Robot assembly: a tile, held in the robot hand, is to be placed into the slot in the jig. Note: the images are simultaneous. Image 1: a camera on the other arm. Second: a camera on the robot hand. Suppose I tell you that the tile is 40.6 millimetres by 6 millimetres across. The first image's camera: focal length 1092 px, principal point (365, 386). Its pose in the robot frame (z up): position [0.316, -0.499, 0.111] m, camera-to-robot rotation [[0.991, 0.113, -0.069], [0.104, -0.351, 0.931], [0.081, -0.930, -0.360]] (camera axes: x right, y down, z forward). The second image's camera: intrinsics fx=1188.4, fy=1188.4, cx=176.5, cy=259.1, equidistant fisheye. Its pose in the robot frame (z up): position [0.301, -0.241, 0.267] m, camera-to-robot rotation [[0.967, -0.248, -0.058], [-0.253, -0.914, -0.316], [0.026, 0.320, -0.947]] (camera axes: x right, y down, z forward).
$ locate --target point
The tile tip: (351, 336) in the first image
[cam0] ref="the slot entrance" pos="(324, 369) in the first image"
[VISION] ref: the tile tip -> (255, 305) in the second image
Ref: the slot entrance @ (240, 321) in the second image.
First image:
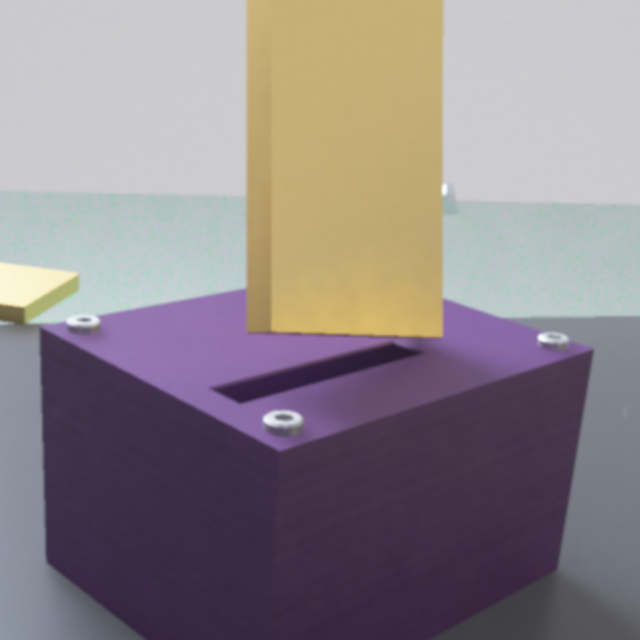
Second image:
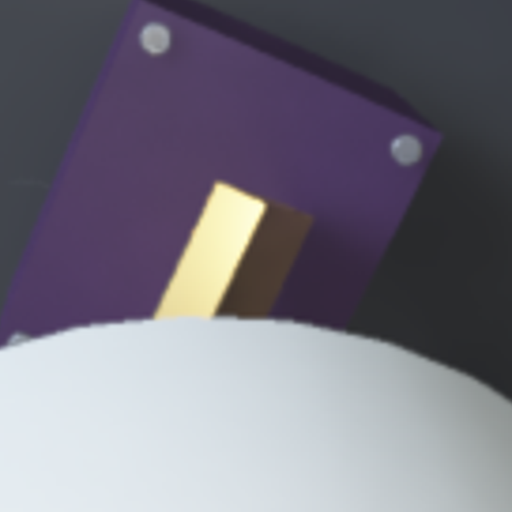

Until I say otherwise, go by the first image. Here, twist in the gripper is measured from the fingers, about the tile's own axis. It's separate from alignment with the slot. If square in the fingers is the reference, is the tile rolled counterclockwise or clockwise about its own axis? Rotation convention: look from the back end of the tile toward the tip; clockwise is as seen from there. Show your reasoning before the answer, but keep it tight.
Across its tip, its midline runs from (338, 336) to (364, 335)
Square in the fingers, that would run from (334, 336) to (368, 335)
So it's rolled about 27° clockwise
Final answer: clockwise
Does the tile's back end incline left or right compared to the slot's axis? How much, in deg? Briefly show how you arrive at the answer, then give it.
Tip at (351, 336)
50 mm back along its center line: (351, 38)
If it were straight, that would be at (376, 25)
The difference has a component of 23.5 px left
At about 6.25 px/mm, that's 23.5 / 6.25 = 3.8 mm
Its back end leans asin(3.8 / 50) = 4° that way, so its tip points right
Final answer: left, 4°
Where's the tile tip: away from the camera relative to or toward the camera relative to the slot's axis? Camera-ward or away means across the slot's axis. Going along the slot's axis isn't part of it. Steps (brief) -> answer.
The first image: tip at (351, 336), slot at (324, 369)
The second image: tip at (255, 305), slot at (240, 321)
Let g be the gap along the axis, d the offset away from the first image's camera, and s the offset to the right in the first image
s ≈ 4.1 mm
In the first image it looks 5.9 mm out along the axis: 0.94 g + 0.35 d = 5.9
In the second image it looks -2.4 mm out along the axis: 0.38 g - 0.92 d - 0.14 s = -2.4
Solving: g = 4.8 mm, d = 4.0 mm
Final answer: away
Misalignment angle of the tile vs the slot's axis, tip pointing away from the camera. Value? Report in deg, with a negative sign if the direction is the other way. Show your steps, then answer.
If it were straight, the tile would be seen about 72° from end-on
It's seen about 92° from end-on
Its back end leans 92 - 72 = 20° away from the camera, so its tip points toward the camera
Final answer: -20
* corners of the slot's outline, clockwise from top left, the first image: (210, 388), (394, 340), (423, 352), (240, 403)
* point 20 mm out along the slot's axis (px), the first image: (332, 252)
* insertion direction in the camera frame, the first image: [-0.08, 0.93, 0.36]
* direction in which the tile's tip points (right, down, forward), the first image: [0.00, 1.00, 0.02]
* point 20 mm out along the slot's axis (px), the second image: (248, 361)
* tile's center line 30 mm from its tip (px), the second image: (237, 316)
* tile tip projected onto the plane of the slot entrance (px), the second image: (253, 296)
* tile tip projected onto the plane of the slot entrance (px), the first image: (349, 362)
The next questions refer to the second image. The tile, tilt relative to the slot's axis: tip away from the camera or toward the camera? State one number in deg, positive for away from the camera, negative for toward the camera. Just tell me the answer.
+20
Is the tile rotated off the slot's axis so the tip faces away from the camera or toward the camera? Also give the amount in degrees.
away, 20°
